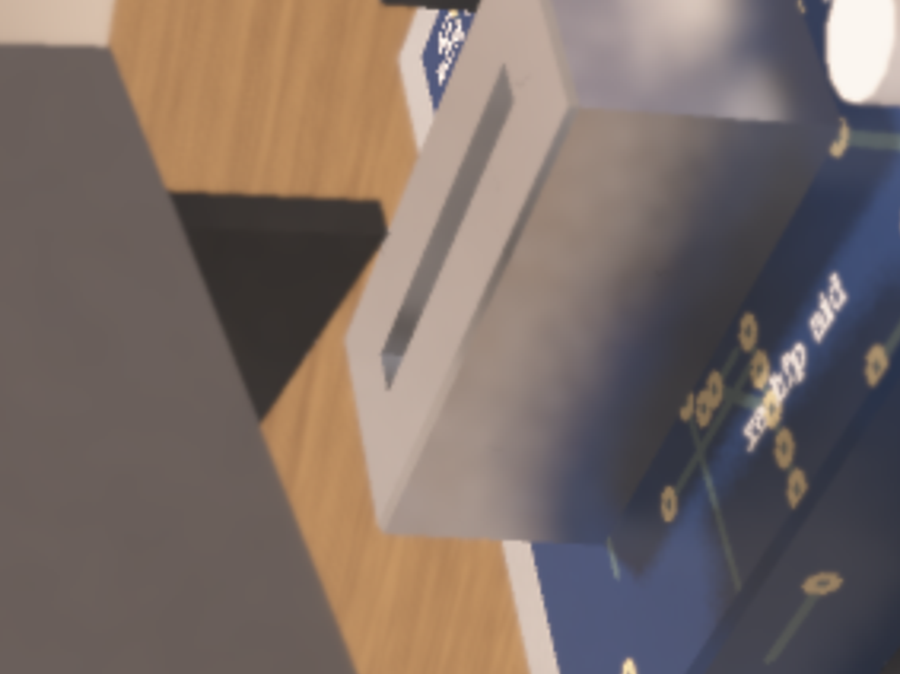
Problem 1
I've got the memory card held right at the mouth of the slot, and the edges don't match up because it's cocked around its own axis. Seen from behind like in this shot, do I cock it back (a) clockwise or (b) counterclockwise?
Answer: b
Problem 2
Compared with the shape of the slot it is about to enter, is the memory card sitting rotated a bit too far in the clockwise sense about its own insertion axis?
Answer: Yes
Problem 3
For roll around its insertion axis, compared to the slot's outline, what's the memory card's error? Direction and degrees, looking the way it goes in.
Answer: Clockwise 9°
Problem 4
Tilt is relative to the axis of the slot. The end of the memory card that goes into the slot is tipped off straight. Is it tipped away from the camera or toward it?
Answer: away
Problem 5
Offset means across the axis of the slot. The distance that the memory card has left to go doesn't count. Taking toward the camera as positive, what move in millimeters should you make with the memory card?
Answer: -4 mm
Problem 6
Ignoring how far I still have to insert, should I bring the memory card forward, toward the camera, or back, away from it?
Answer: I should bring it back.
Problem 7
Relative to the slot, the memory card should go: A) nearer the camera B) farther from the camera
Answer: B
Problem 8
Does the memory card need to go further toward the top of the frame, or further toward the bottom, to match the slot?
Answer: Further toward the top
